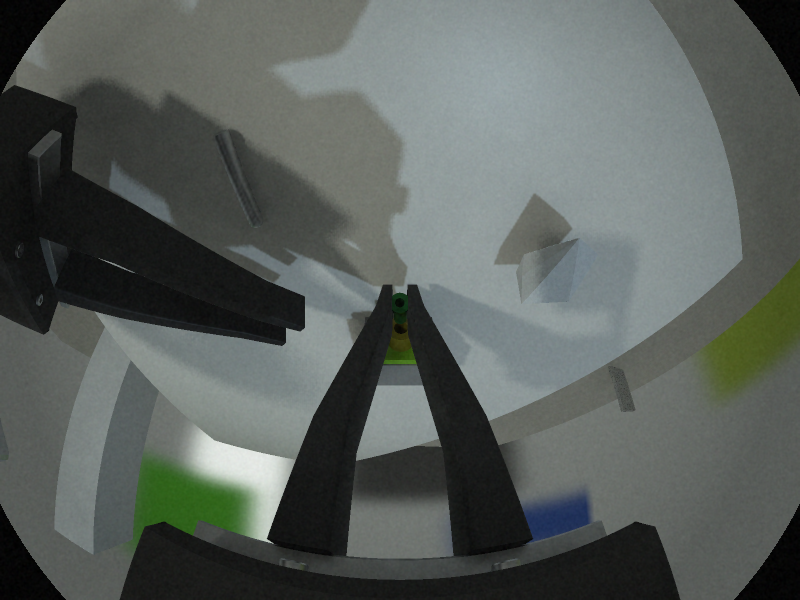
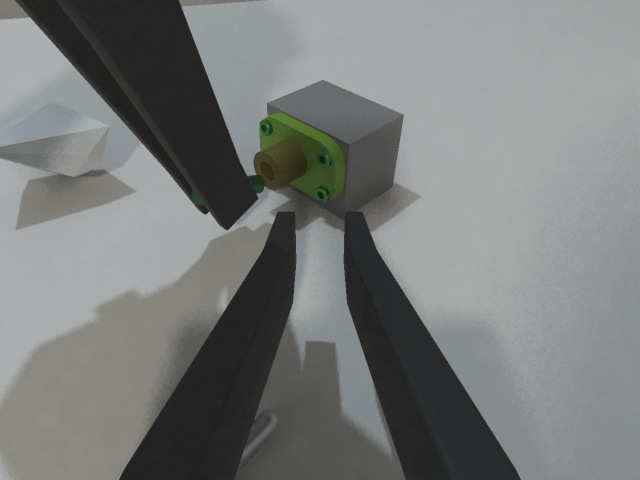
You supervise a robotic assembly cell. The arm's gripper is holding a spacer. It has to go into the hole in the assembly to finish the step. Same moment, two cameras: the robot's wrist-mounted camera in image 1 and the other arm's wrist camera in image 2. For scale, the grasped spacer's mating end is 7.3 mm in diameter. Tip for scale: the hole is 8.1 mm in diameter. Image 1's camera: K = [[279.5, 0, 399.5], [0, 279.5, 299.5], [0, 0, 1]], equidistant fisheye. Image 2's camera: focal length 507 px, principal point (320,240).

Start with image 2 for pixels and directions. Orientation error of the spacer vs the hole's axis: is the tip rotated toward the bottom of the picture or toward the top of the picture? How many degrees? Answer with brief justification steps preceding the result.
Tip at (257,184)
10 mm back along its center line: (238,186)
If it were straight, that would be at (237,194)
The difference has a component of 6.9 px toward the top of the picture
At about 2.71 px/mm, that's 6.9 / 2.71 = 2.5 mm
Its rear end leans asin(2.5 / 10) = 14° that way, so its tip points toward the bottom of the picture
Answer: 14° down
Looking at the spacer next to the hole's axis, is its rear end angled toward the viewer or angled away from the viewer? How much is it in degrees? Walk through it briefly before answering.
Tip at (257,184)
10 mm back along its center line: (238,186)
If it were straight, that would be at (237,194)
The difference has a component of 3.1 px toward the viewer
At about 1.31 px/mm, that's 3.1 / 1.31 = 2.4 mm
Its rear end leans asin(2.4 / 10) = 14° that way, so its tip points away from the viewer
Answer: 14° toward
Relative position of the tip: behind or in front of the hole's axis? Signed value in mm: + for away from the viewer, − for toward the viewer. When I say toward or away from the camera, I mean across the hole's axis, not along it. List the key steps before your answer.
Image 2: tip at (257,184), hole at (267,171)
Image 1: tip at (400,317), hole at (401,327)
Let g be the gap along the axis, d the offset away from image 2's camera, and s the offset downward in image 2
s ≈ 2.7 mm
In image 2 it looks 5.6 mm out along the axis: 0.84 g + 0.55 d = 5.6
In image 1 it looks -0.4 mm across the axis (right is positive): 0.74 d - 0.67 s = -0.4
Solving: g = 5.4 mm, d = 1.9 mm
Answer: 1.9
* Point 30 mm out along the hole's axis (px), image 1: (401,294)
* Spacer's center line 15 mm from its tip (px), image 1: (400,310)
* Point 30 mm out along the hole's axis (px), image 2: (204,203)
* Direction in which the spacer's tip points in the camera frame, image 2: [0.62, -0.17, 0.76]
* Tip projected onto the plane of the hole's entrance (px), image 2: (268,178)
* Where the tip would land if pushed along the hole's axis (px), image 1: (400,323)
